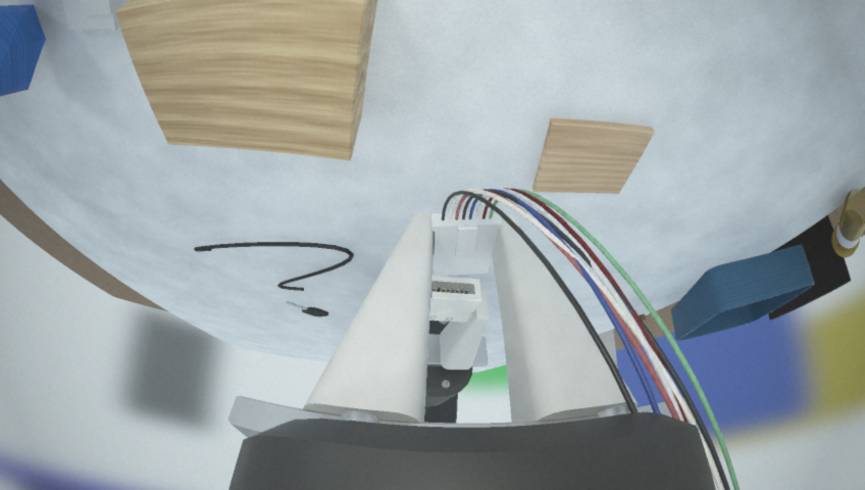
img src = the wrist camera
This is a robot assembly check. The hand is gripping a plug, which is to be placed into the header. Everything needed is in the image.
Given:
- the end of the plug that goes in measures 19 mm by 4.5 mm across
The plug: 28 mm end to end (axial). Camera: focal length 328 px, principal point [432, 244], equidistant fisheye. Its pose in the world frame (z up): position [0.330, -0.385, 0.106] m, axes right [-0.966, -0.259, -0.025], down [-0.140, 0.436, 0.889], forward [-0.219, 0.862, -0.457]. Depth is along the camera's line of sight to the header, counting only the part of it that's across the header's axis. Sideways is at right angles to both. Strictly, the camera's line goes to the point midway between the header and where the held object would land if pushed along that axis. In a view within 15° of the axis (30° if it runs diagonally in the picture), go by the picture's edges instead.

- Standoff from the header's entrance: 18.4 mm
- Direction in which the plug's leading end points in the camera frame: [0.00, 0.60, 0.80]
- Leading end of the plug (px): [460, 269]
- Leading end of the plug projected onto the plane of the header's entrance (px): [448, 293]
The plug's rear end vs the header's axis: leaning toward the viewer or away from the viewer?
Toward
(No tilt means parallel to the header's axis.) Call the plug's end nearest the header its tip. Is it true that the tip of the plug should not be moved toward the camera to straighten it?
No
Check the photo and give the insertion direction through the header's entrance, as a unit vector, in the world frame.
[-0.07, 0.98, 0.17]
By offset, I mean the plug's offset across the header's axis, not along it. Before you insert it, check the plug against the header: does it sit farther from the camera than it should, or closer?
Closer
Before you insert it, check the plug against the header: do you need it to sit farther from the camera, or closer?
Farther
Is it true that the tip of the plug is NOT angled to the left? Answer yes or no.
yes
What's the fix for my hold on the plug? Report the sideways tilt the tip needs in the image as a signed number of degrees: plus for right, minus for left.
-10°
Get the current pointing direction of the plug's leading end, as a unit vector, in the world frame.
[-0.26, 0.95, 0.16]
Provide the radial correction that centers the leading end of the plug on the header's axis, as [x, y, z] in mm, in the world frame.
[-1.7, 0.4, -3.0]
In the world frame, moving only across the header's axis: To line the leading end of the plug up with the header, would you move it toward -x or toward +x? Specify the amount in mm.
-x, 1.7 mm
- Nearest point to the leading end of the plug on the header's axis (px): [464, 263]
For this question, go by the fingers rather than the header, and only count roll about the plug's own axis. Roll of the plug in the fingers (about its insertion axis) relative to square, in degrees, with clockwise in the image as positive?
-5°
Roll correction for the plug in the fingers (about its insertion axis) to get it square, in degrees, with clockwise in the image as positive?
5°
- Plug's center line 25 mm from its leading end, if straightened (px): [481, 225]
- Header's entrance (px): [452, 287]
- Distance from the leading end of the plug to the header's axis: 3.5 mm
